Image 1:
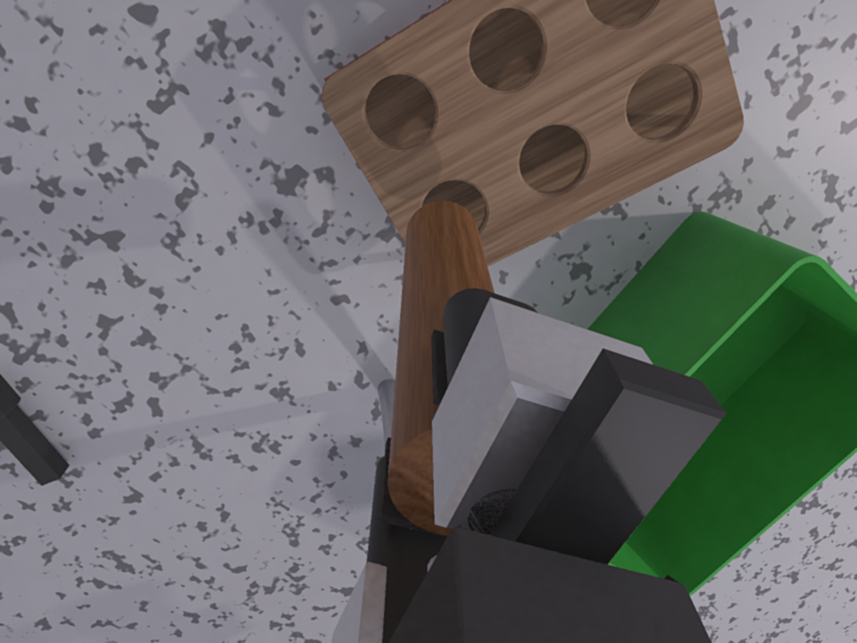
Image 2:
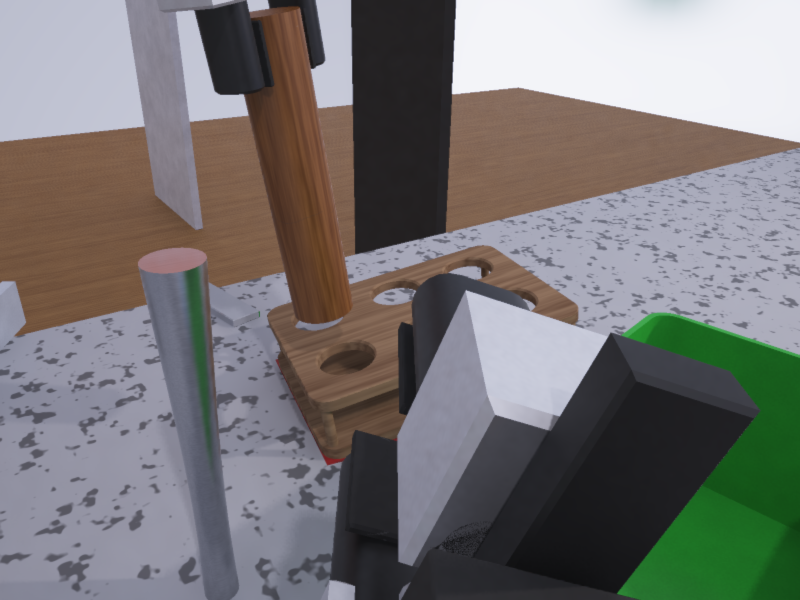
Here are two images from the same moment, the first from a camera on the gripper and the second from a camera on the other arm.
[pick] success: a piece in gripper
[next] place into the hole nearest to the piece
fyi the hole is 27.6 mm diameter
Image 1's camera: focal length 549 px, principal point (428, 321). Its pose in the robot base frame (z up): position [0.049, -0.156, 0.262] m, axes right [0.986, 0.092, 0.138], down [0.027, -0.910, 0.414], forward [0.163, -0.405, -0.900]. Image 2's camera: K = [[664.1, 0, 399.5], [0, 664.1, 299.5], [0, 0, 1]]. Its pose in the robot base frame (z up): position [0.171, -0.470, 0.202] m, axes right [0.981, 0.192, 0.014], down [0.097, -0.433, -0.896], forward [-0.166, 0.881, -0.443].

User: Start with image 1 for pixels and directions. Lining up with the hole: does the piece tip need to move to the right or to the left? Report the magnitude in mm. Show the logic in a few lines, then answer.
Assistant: Leading end at (441, 235), hole at (453, 213)
Gap along the axis ≈ 27.3 mm
Pushed straight in, it lands at (439, 213)
Its miss has a component of 14.0 px to the left
Scale that way ≈ 2.39 px/mm
Offset = 14.0 / 2.39 = 5.9 mm
Answer: Right, 5.9 mm
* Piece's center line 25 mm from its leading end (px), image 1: (444, 261)
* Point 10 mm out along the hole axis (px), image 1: (455, 221)
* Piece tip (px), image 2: (323, 308)
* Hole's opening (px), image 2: (345, 356)
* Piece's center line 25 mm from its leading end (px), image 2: (313, 259)
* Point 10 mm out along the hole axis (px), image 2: (342, 339)
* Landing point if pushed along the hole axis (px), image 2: (333, 357)
